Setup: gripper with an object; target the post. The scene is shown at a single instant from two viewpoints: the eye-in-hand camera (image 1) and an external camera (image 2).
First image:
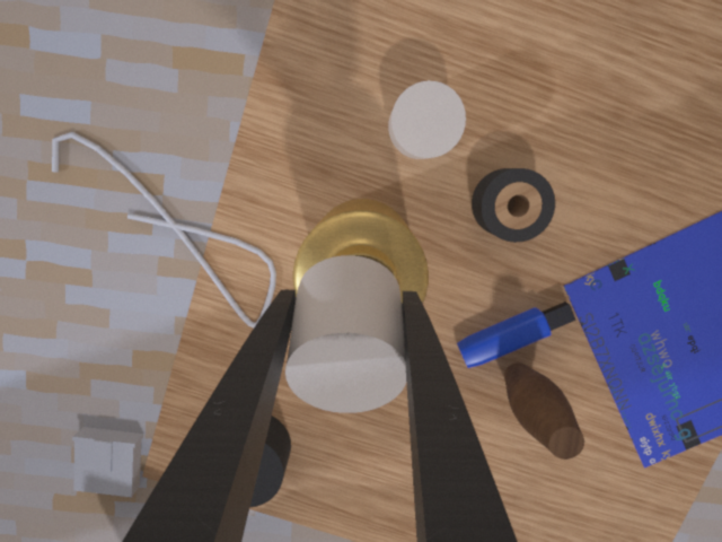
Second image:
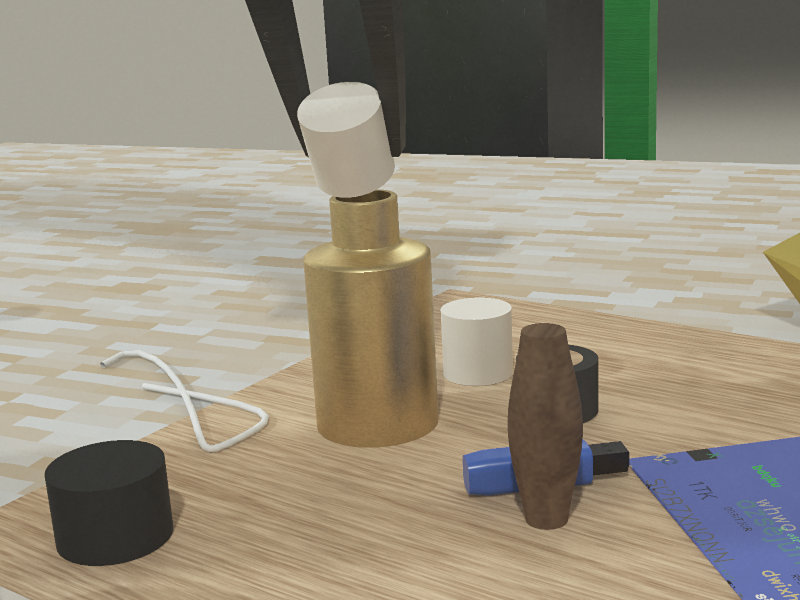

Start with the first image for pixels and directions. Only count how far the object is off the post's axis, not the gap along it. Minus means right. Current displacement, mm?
2.7 mm
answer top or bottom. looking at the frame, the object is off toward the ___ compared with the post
top
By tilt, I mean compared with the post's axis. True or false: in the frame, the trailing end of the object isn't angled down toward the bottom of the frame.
False
